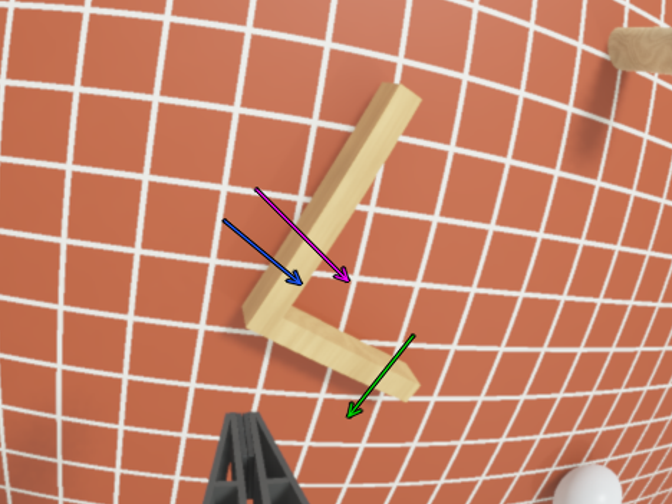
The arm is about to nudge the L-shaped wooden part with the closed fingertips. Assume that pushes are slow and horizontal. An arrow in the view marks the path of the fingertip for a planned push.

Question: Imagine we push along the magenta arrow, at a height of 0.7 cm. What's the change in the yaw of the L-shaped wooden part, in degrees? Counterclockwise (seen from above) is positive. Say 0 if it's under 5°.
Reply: 0
